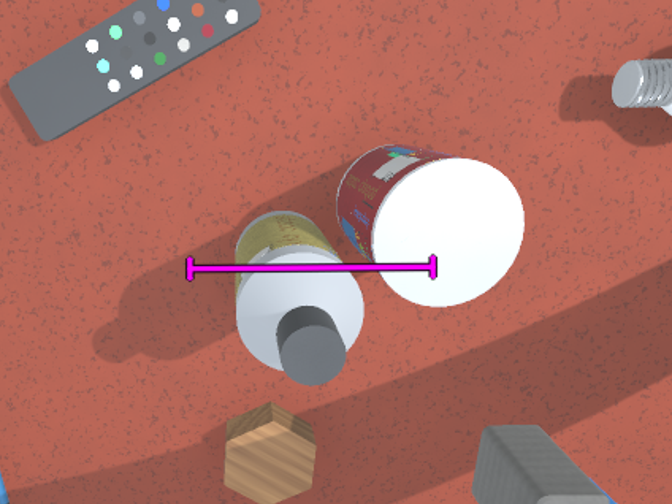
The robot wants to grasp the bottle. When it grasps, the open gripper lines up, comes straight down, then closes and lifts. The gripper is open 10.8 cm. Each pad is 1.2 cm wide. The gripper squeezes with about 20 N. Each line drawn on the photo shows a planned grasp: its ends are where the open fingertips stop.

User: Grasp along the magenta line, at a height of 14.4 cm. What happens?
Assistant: The fingers miss it, and close on air.
